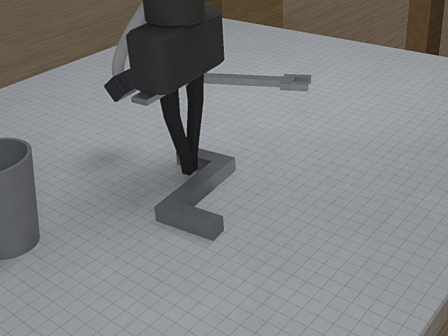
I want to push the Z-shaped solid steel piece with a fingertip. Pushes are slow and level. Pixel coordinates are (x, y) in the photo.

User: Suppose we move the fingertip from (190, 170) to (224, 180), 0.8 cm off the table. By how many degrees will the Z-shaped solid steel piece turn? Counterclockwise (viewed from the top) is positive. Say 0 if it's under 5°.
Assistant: -22
